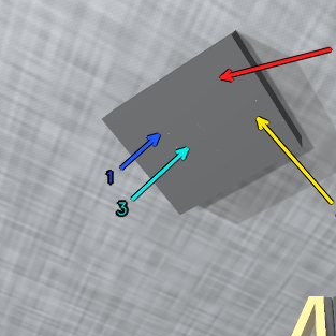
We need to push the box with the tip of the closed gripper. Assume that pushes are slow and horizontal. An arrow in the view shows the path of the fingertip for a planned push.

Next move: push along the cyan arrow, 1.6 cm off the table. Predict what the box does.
It slides along with almost no turn.
